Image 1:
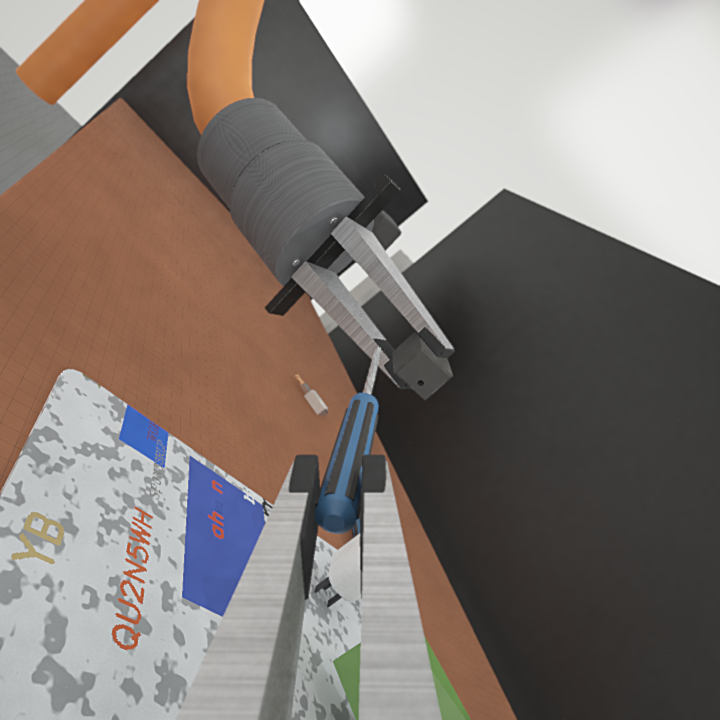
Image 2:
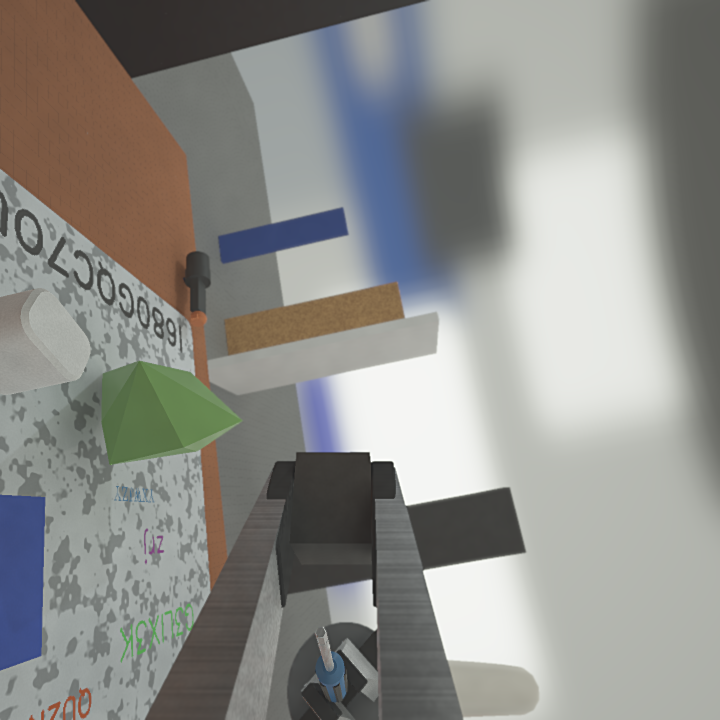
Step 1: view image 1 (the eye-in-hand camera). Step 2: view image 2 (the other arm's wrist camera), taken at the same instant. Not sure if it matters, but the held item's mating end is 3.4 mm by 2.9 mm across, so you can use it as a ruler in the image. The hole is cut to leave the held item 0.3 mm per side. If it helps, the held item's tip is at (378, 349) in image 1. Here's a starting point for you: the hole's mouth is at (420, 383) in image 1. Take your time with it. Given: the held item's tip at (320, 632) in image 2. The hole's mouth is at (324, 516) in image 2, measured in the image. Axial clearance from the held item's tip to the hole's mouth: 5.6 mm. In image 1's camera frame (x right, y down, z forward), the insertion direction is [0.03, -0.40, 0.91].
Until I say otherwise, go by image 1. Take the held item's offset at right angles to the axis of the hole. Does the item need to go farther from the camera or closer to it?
Farther from the camera, by 25 mm.

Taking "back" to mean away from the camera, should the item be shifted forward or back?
back

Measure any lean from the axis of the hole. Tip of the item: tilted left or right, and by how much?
Right by 5°

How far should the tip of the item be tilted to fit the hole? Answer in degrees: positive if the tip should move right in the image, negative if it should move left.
-5°

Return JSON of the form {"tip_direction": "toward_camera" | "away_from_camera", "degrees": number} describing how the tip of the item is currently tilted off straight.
{"tip_direction": "away_from_camera", "degrees": 4}

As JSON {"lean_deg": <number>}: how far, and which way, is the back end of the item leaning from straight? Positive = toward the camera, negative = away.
{"lean_deg": 4}

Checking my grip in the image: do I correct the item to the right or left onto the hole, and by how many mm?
Right, 20 mm

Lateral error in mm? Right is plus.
-20 mm
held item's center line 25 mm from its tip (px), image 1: (373, 367)
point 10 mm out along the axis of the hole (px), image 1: (422, 391)
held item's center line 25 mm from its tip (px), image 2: (324, 648)
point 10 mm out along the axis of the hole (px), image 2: (326, 524)
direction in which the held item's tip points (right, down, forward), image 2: [0.01, -0.63, -0.78]
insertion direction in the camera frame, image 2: [-0.02, -0.54, -0.84]
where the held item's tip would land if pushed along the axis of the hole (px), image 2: (319, 630)
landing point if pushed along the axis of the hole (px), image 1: (378, 345)

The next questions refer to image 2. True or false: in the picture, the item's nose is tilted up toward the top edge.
True
